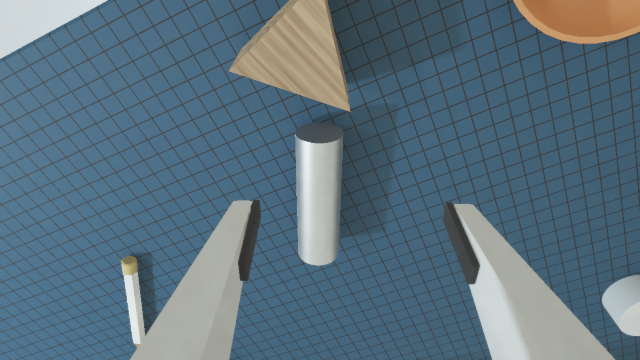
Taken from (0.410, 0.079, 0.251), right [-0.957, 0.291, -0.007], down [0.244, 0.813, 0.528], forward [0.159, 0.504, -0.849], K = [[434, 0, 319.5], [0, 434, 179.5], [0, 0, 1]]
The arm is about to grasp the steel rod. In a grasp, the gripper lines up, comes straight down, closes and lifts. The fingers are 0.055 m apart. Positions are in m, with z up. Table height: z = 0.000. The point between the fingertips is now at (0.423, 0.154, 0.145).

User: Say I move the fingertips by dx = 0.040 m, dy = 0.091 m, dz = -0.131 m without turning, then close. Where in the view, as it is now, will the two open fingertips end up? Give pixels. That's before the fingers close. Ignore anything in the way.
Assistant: (277, 214) and (358, 216)

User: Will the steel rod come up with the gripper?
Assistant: Yes
